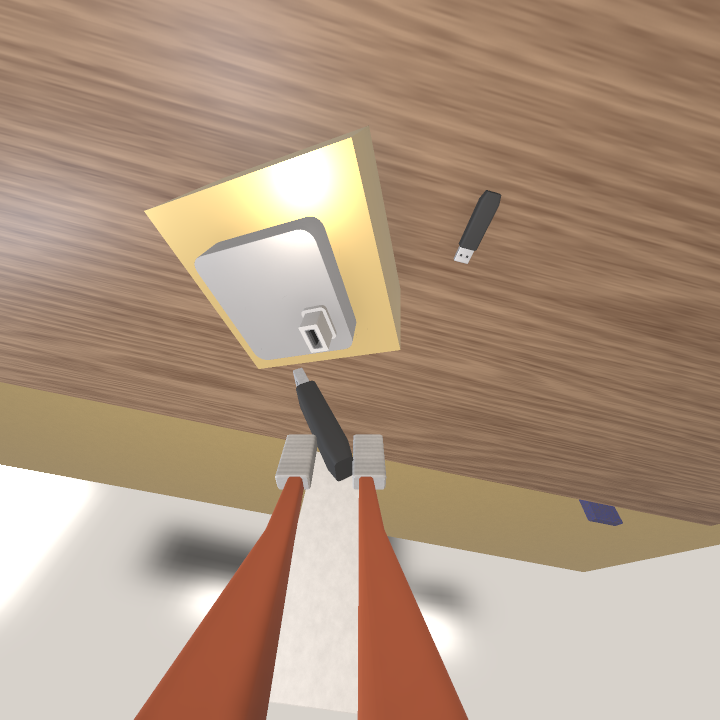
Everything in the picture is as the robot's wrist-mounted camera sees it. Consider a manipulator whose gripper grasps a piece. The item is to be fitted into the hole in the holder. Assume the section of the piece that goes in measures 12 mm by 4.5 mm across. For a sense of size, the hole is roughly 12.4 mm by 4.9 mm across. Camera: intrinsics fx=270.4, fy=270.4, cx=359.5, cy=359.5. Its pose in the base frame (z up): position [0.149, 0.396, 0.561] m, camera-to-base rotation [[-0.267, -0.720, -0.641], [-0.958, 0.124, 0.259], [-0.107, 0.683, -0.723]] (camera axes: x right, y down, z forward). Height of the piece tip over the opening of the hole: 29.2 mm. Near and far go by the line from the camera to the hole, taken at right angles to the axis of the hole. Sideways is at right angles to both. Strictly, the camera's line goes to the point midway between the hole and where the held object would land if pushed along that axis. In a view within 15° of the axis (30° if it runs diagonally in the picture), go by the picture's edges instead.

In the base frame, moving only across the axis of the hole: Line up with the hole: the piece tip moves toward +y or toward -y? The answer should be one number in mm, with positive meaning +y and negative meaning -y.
0.0
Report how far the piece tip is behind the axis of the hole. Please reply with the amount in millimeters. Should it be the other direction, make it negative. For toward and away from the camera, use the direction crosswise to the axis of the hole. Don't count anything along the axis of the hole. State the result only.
0.1
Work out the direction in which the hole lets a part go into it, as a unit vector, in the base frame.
[0.00, 0.00, -1.00]
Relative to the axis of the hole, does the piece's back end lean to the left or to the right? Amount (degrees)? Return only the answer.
27° right
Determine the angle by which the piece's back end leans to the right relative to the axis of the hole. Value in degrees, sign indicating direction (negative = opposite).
27
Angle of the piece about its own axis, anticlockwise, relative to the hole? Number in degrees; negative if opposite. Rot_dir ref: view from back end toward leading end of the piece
-15
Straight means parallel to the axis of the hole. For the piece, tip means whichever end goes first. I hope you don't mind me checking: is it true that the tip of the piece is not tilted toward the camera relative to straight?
Yes
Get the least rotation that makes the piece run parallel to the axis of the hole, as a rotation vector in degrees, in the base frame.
[-34, 1, 0]
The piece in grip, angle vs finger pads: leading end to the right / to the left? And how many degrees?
27° left
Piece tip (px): (299, 378)
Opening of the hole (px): (313, 339)
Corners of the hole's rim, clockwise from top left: (305, 331), (313, 329), (322, 347), (314, 348)
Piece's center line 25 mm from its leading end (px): (317, 414)
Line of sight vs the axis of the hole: 42°
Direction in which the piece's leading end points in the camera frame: [-0.45, -0.51, 0.73]
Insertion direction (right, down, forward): [0.11, -0.68, 0.72]
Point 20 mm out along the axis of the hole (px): (304, 364)
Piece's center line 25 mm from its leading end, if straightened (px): (282, 424)
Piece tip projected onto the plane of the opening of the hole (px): (313, 339)
